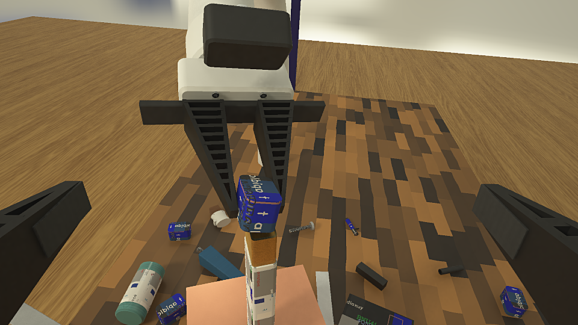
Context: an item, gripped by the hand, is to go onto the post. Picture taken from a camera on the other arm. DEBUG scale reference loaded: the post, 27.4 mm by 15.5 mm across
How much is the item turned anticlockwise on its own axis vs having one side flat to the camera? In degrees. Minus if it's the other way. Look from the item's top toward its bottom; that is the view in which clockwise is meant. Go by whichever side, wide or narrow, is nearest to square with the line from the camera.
18.0
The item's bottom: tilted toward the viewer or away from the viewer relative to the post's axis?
toward
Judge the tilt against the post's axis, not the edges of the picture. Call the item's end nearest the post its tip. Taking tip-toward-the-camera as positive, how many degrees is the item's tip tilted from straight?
12.5 degrees
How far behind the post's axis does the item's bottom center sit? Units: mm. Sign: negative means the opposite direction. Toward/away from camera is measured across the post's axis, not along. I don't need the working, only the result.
-1
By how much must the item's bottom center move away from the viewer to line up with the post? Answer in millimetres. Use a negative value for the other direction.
1
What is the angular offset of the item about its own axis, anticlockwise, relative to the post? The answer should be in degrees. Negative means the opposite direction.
0.0
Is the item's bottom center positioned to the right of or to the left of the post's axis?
left
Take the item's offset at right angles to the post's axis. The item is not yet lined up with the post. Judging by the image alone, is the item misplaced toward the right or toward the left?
Toward the left
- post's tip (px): [260, 222]
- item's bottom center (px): [253, 217]
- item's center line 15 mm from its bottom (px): [258, 195]
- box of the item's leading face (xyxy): [232, 203, 276, 233]
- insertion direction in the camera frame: [-0.05, 0.83, 0.55]
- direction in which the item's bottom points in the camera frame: [-0.23, 0.92, 0.33]
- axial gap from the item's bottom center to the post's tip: 6 mm
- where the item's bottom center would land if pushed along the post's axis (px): [253, 224]
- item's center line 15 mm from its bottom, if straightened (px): [253, 198]
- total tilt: 16.8 deg
